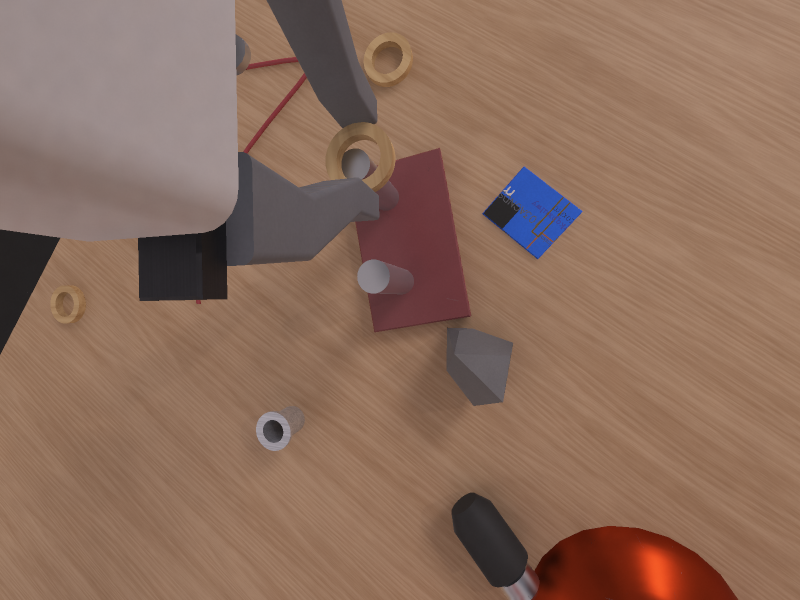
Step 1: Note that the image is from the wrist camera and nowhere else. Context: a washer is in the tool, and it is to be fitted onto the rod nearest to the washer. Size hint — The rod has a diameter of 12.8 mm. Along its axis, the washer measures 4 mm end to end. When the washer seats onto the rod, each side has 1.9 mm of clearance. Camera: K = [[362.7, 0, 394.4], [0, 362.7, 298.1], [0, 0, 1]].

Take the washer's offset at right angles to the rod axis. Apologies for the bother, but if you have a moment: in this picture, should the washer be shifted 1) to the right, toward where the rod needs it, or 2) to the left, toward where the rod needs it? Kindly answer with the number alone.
2
